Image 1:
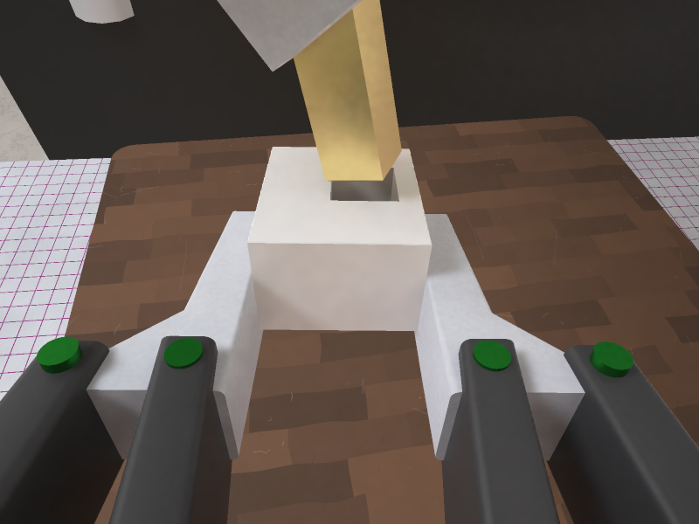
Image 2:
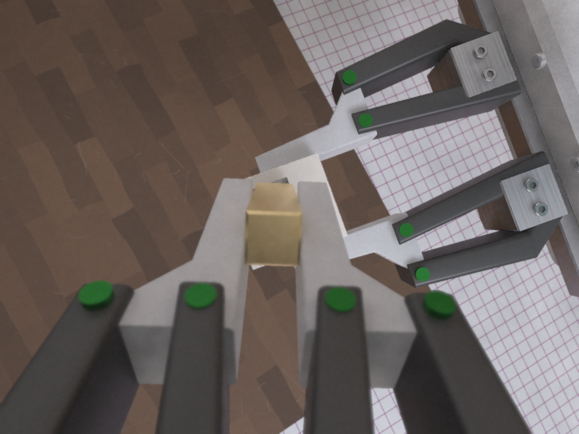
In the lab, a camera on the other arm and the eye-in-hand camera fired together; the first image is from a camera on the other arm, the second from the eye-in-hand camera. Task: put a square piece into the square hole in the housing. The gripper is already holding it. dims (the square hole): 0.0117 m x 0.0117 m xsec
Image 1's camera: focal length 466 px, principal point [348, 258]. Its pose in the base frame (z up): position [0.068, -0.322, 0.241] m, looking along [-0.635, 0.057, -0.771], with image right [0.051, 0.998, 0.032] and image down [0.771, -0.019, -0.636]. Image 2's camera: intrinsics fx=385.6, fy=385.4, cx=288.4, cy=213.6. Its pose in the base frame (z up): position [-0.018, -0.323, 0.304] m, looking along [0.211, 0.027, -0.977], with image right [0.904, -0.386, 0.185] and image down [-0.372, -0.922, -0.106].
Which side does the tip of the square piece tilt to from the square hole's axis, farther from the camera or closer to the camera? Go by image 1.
Closer
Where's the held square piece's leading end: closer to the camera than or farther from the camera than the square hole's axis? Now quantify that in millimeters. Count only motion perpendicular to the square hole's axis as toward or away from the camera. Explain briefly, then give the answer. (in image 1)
Tip at [364, 168], square hole at [363, 183]
Gap along the axis ≈ 2.9 mm
Pushed straight in, it lands at [364, 182]
Its miss has a component of 0.5 px farther from the camera
Scale that way ≈ 2.86 px/mm
Offset = 0.5 / 2.86 = 0.2 mm
So: Farther, 0.2 mm
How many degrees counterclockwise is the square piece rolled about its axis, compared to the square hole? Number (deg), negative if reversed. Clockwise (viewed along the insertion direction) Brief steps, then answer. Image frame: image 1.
Across its tip, its midline runs from [340, 168] to [390, 167]
Matched to the square hole, that would run from [338, 173] to [391, 163]
So it's rolled about 22° clockwise
So: -22
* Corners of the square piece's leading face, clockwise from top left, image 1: [350, 156], [398, 155], [381, 181], [330, 181]
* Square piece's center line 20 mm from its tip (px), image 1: [340, 47]
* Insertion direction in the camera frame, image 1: [-0.02, 0.77, 0.64]
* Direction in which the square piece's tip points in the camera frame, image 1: [0.20, 0.79, 0.58]
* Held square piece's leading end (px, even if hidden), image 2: [274, 199]
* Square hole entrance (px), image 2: [275, 200]
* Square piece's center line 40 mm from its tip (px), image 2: [273, 231]
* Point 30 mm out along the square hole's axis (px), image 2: [272, 191]
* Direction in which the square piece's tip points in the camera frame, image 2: [-0.03, -0.20, 0.98]
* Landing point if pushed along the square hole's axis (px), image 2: [274, 200]
